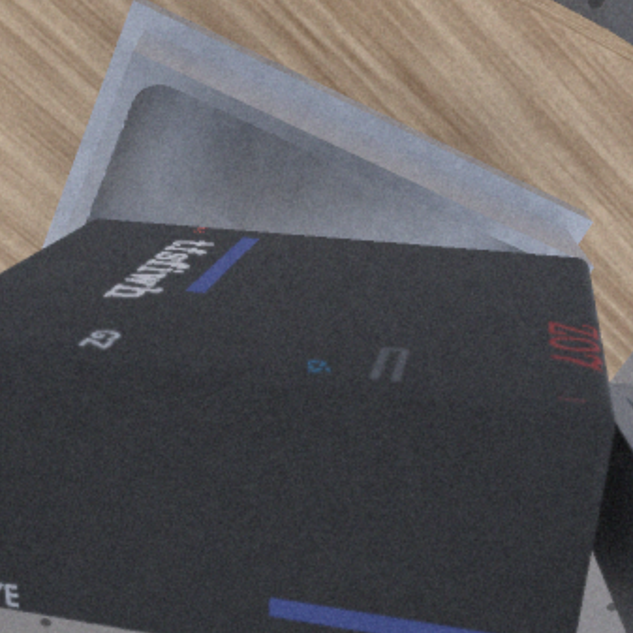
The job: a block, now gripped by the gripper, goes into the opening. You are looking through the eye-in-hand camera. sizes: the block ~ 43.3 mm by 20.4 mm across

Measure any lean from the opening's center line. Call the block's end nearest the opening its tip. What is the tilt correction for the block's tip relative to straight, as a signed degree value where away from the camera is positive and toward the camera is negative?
-9°
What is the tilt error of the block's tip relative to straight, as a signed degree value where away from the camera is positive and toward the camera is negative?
+9°
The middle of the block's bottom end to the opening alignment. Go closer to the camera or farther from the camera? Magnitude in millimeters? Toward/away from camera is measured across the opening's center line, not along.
0.4 mm farther
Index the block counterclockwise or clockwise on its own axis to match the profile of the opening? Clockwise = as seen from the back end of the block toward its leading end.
Clockwise
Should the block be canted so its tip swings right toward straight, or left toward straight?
Left
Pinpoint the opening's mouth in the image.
(314, 283)
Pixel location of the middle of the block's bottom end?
(321, 347)
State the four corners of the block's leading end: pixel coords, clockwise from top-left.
(96, 223), (581, 263), (548, 472), (106, 416)
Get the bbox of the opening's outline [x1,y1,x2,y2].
[58, 73, 573, 452]
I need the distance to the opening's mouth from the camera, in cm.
10.3 cm
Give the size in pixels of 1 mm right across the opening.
9.8
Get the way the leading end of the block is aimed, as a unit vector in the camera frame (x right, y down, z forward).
[0.24, -0.40, 0.88]
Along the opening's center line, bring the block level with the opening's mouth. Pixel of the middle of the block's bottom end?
(314, 279)
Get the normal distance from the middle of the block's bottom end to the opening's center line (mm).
0.4
